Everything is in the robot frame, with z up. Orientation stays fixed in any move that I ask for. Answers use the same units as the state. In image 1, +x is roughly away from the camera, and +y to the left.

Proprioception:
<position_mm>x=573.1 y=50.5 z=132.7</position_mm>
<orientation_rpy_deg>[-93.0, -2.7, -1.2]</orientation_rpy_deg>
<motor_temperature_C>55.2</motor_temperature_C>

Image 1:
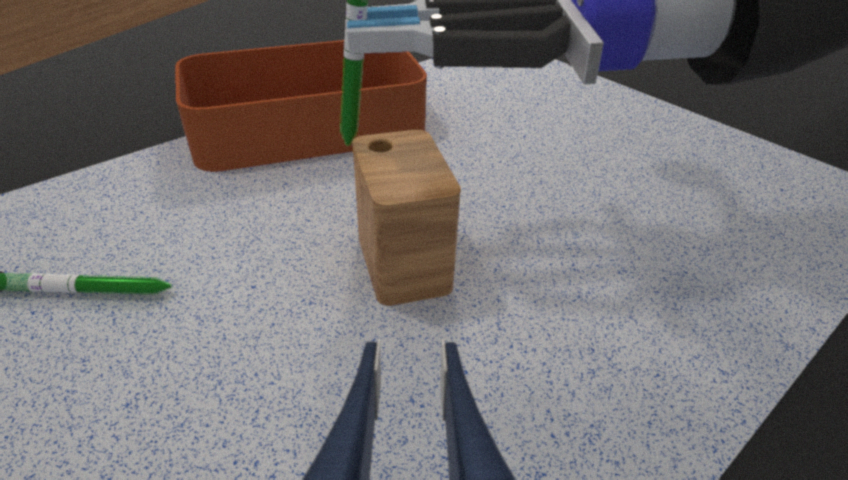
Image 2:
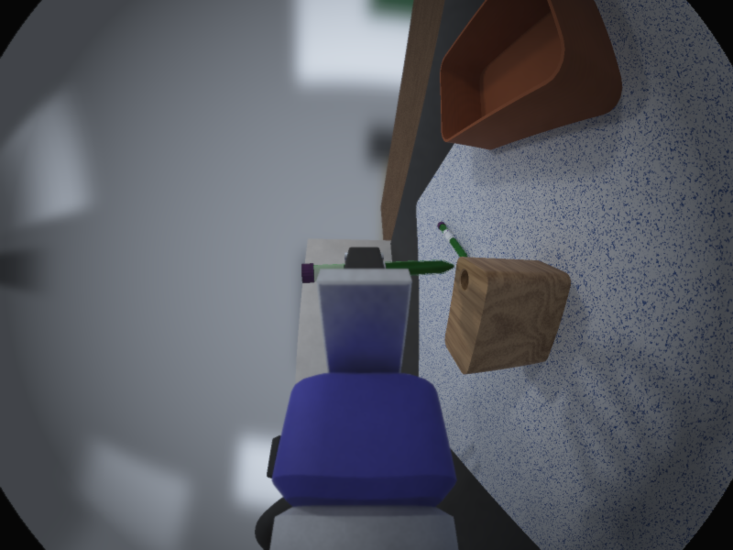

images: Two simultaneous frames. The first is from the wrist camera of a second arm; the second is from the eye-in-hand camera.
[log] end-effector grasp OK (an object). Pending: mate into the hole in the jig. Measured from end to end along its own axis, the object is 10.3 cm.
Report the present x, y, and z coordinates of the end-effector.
x=573.1 y=50.5 z=132.7
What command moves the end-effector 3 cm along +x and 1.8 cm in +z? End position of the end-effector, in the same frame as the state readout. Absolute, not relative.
x=603.1 y=50.5 z=150.7
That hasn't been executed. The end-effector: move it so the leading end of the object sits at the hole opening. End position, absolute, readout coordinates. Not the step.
x=571.9 y=32.5 z=132.4
